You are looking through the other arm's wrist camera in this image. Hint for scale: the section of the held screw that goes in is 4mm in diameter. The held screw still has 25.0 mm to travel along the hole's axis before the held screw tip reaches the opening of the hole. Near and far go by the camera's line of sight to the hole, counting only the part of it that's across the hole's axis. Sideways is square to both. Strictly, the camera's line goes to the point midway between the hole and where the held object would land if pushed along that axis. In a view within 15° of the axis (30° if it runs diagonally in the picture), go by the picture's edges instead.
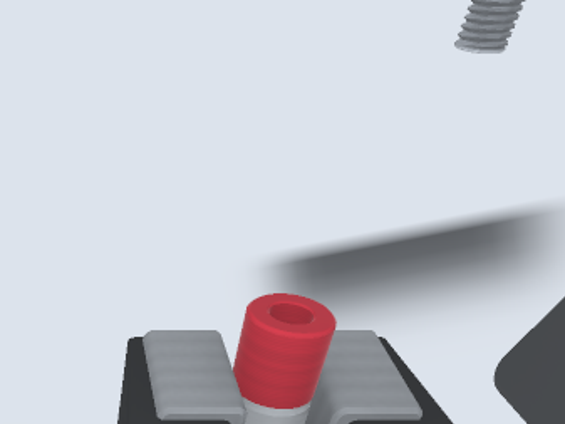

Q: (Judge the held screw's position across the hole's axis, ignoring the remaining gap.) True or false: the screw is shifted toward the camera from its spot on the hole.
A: False
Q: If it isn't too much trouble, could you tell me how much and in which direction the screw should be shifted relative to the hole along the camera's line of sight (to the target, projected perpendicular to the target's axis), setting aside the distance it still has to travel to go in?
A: 5 mm toward the camera
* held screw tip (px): (478, 48)
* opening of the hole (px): (291, 312)
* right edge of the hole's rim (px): (314, 317)
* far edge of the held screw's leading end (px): (479, 43)
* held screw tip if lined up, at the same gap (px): (363, 50)
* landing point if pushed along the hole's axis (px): (383, 308)
